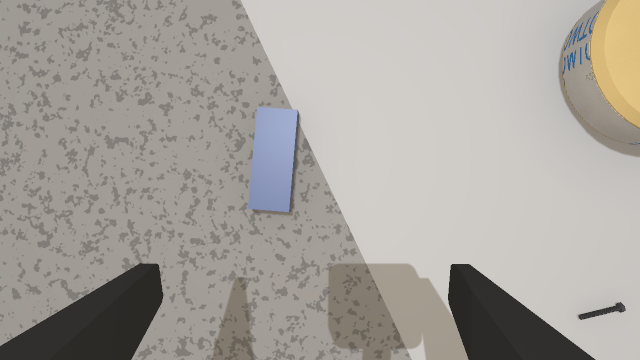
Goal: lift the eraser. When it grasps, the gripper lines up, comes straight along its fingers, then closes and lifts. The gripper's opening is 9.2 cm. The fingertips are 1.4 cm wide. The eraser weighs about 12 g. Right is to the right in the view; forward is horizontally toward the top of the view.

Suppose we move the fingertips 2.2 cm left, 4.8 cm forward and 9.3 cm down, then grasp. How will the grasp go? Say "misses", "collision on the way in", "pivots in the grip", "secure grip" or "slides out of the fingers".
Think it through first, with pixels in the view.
Open fingertips: (191, 159) and (360, 158)
Their height above the table: 1.0 cm
Way in: clear.
The fingers overlap it by 0.5 cm from their tips.
Width at the pads: 2.2 cm
Once gripped, the pads press on it head-on.
Weight: about 12 g
Center of mass: (274, 160)
The pads can hold that.
Answer: secure grip

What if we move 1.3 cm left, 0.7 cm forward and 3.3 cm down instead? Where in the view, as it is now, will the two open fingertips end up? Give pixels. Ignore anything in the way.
(163, 247) and (394, 247)

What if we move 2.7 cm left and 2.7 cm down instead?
(120, 267) and (358, 267)
